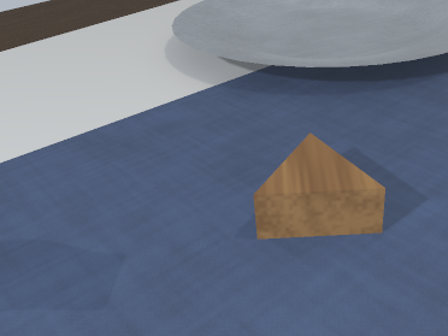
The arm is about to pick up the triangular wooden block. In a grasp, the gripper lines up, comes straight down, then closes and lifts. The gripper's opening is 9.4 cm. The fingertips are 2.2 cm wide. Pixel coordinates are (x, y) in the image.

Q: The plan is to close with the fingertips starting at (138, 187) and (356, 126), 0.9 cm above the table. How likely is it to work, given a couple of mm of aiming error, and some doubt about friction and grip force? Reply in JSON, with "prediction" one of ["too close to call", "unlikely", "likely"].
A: {"prediction": "unlikely"}
